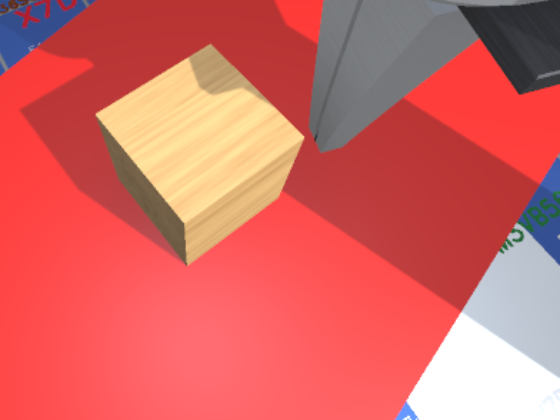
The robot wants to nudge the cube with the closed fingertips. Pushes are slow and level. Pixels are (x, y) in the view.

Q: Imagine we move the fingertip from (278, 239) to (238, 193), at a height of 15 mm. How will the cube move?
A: It slides, and turns counterclockwise by about 10° (seen from above).
